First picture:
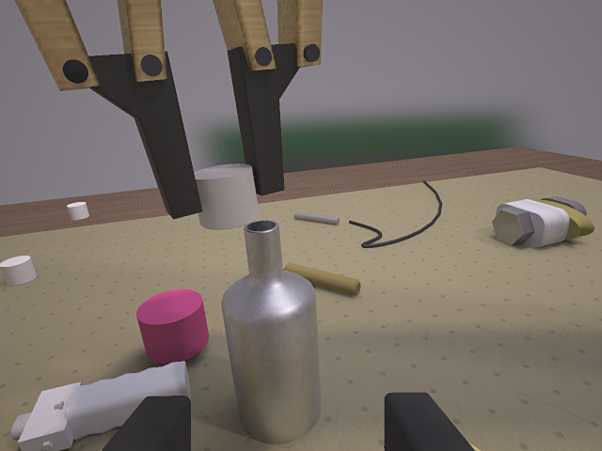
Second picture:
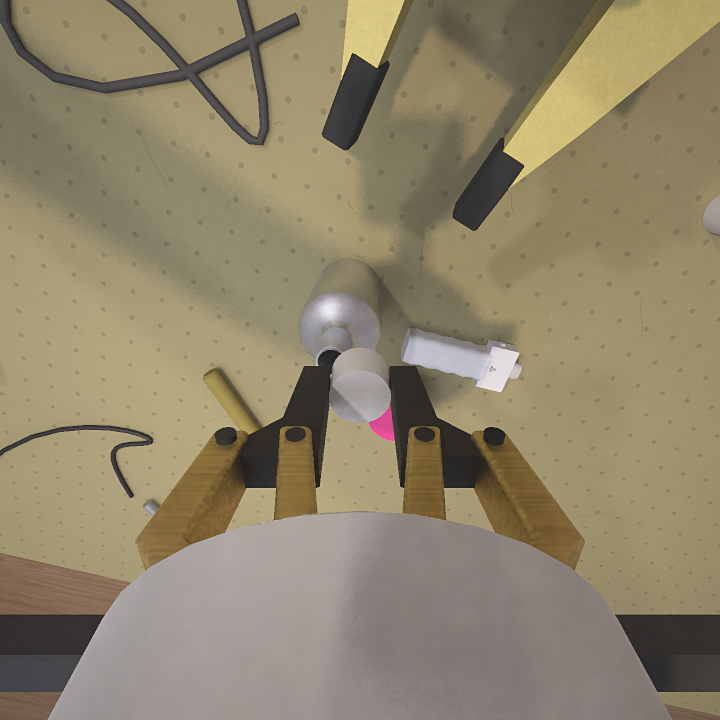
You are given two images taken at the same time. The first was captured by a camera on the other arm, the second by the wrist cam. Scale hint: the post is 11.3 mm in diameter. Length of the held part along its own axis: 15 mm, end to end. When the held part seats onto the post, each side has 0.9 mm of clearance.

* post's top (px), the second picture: [331, 362]
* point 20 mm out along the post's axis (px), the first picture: [254, 163]
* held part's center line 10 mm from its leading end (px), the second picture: [360, 388]
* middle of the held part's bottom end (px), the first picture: [230, 218]
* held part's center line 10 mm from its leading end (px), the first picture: [224, 187]
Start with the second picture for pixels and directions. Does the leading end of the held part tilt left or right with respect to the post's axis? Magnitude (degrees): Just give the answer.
2.9° left
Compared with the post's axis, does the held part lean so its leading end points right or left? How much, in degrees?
2.9° left
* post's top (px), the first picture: [261, 225]
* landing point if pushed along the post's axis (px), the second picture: [360, 365]
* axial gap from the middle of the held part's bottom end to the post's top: 4.3 mm
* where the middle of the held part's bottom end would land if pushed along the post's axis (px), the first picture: [231, 231]
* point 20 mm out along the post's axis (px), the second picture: [323, 395]
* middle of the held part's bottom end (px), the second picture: [360, 372]
